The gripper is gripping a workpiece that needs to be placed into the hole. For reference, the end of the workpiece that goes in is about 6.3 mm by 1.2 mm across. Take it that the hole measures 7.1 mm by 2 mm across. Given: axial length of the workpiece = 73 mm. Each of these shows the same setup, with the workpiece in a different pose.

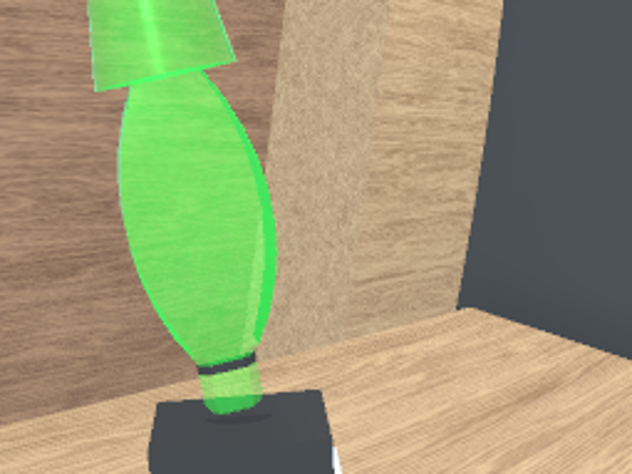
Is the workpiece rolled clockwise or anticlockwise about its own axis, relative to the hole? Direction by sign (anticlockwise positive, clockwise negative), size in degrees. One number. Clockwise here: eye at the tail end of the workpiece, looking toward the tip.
9
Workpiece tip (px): [236, 408]
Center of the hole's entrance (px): [239, 419]
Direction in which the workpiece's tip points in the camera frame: [0.21, 0.95, 0.23]

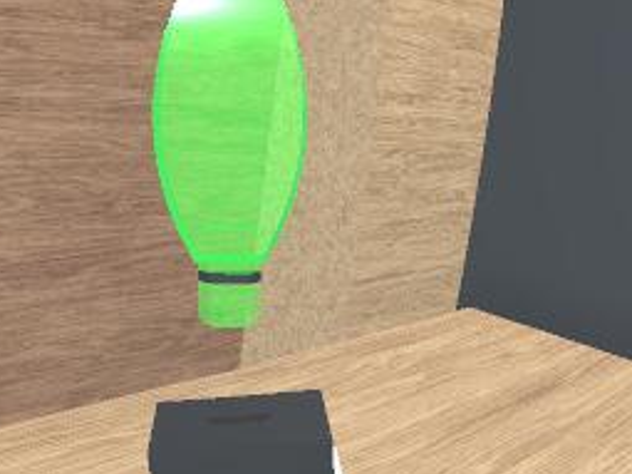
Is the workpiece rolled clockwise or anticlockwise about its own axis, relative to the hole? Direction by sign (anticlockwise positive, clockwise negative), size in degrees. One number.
-2
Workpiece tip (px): [229, 325]
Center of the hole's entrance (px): [239, 419]
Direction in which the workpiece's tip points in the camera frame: [0.01, 0.97, 0.25]

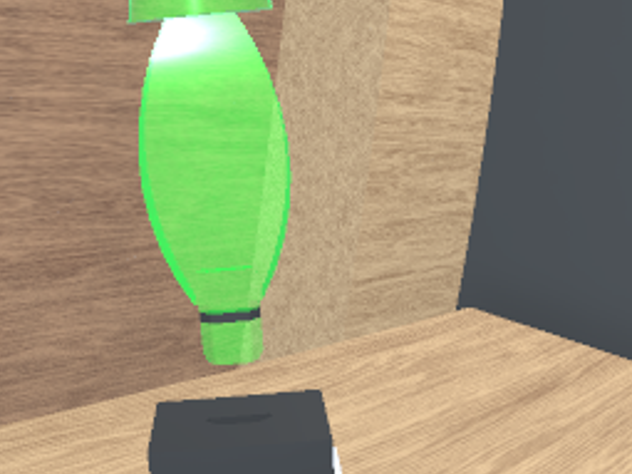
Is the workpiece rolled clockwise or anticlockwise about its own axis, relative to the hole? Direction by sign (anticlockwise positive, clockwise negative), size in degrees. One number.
0
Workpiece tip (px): [234, 362]
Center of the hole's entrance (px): [239, 419]
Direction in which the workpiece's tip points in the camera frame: [0.11, 0.97, 0.23]

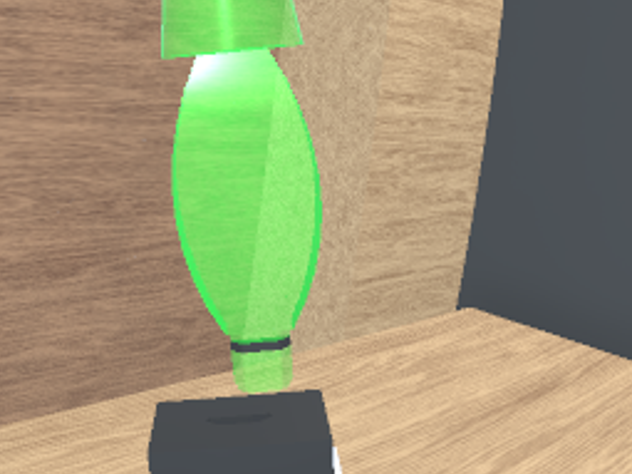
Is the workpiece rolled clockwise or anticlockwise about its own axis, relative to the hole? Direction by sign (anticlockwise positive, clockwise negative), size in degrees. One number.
0
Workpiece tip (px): [264, 390]
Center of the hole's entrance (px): [239, 419]
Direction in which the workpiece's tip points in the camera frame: [0.11, 0.97, 0.23]

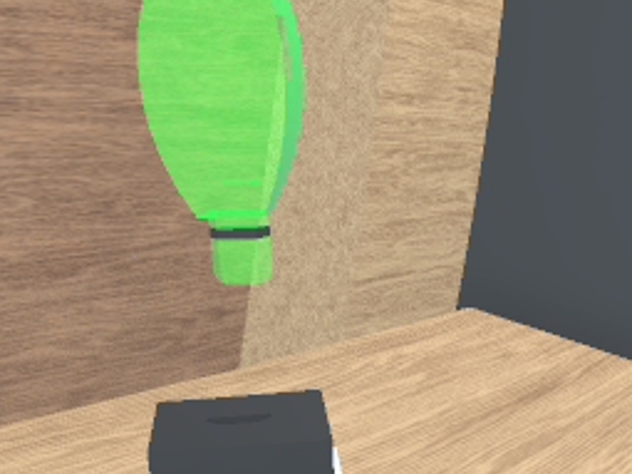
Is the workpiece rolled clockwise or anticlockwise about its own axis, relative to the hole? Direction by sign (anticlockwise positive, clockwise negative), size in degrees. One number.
-18
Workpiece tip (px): [242, 282]
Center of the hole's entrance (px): [239, 419]
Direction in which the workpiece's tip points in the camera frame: [0.11, 0.97, 0.23]

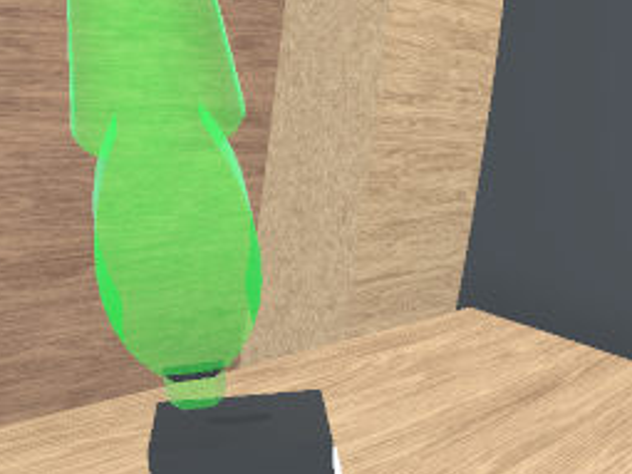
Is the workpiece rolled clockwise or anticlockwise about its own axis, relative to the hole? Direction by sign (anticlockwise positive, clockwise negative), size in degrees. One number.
5
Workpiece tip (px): [198, 404]
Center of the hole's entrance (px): [239, 419]
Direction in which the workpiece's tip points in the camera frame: [0.12, 0.76, 0.64]

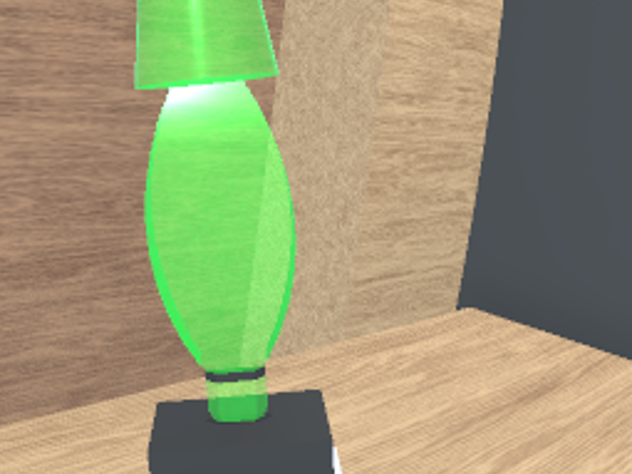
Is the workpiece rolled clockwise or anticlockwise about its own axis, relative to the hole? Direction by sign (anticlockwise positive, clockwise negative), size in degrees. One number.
0
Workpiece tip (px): [239, 419]
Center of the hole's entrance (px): [239, 419]
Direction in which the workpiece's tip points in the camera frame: [0.11, 0.97, 0.23]

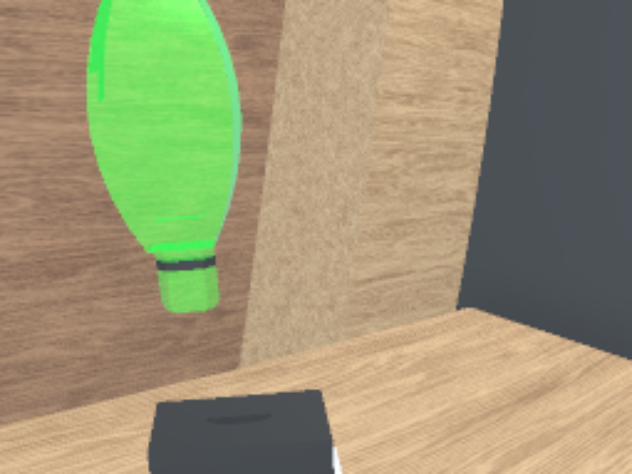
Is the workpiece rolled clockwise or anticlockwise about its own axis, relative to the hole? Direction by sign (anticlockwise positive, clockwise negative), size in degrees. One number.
-7
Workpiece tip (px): [190, 310]
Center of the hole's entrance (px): [239, 419]
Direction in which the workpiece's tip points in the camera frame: [0.13, 0.96, 0.24]
